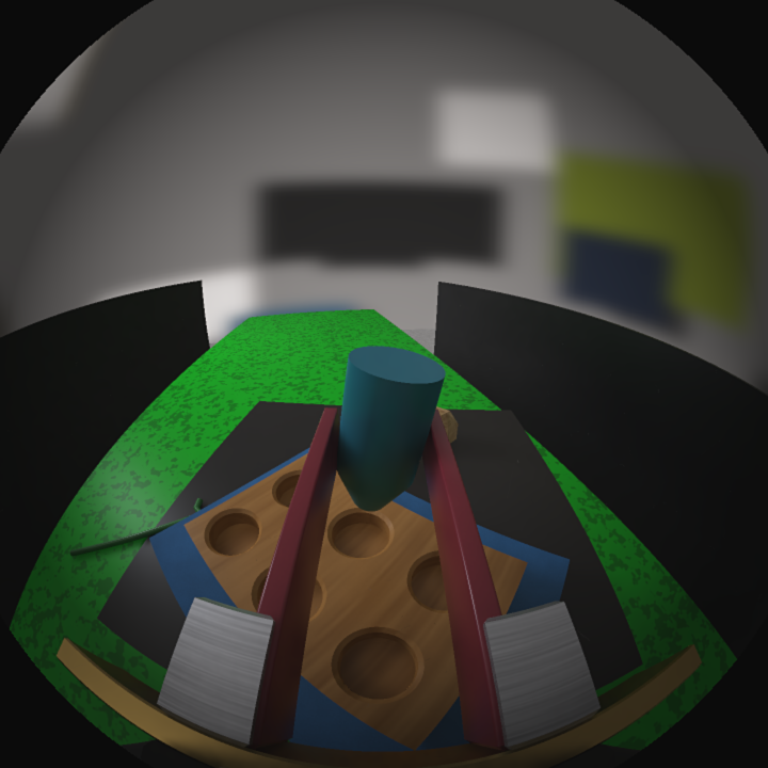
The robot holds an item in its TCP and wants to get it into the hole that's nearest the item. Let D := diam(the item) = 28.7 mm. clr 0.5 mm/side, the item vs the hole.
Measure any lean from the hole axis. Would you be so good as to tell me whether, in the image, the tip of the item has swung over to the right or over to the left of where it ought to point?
It has swung 8.7° over to the left.

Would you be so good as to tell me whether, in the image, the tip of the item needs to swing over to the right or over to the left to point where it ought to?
It needs to swing 8.7° over to the right.

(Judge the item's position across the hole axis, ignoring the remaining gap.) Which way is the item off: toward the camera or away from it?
Toward the camera, 8.7 mm.

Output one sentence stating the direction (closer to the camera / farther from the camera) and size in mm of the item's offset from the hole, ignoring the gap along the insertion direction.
The item is 8.7 mm closer to the camera.

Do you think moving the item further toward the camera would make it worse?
Yes

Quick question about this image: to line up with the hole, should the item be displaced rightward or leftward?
It should be displaced leftward.
